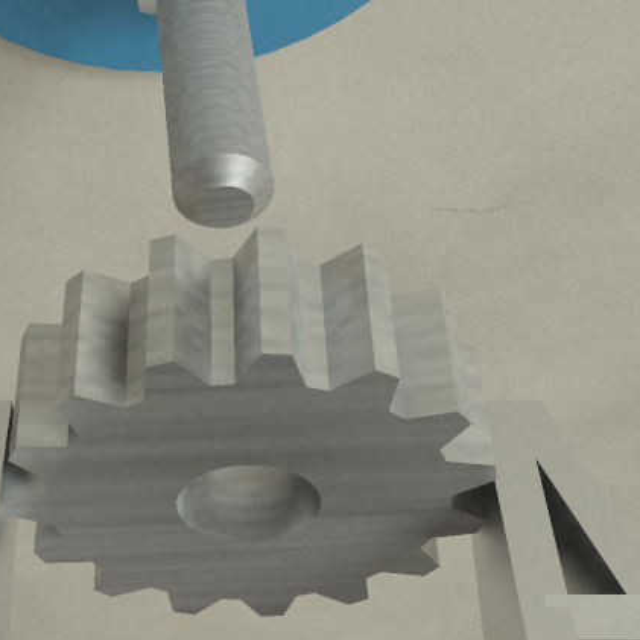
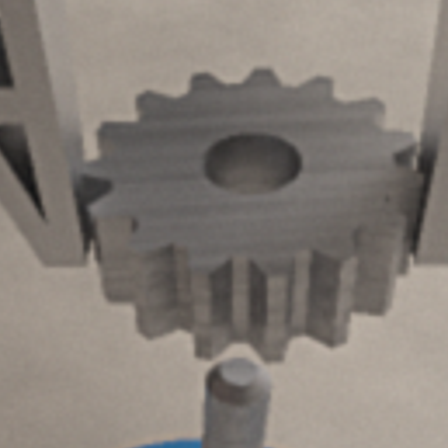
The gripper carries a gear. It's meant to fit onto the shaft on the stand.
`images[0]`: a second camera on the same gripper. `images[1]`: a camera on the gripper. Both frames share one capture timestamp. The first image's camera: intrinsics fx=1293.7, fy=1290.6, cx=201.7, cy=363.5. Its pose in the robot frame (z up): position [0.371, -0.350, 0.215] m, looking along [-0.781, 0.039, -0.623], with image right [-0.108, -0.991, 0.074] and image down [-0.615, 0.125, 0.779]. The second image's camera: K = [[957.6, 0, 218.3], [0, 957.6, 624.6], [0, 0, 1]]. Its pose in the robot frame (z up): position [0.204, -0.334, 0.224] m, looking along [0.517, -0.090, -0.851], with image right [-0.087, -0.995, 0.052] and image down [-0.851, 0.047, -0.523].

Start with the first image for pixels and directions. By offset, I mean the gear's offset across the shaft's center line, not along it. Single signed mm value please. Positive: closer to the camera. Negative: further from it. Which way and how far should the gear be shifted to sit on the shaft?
0.8
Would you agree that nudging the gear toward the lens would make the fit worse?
No
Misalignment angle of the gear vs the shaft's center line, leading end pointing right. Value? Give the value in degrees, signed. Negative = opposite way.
4
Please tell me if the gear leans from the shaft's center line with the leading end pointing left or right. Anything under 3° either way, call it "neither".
right
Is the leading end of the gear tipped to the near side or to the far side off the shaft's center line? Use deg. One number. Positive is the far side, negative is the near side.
0
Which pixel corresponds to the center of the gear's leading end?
[245, 385]
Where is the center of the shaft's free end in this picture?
[225, 207]
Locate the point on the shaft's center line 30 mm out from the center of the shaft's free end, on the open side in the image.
[262, 509]
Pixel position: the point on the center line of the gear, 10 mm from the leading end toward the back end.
[248, 497]
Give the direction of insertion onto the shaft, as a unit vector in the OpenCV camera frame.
[-0.07, -0.78, 0.62]
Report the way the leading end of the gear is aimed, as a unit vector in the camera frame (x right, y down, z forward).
[0.00, -0.79, 0.62]
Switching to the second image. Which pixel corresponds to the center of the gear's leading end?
[251, 252]
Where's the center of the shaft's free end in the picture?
[239, 370]
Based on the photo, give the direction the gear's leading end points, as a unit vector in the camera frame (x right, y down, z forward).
[0.02, 0.51, 0.86]
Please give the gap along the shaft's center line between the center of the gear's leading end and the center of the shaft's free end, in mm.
18.3 mm
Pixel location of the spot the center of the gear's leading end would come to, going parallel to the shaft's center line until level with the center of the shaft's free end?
[239, 375]
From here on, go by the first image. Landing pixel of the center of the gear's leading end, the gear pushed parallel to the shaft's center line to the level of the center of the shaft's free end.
[225, 214]
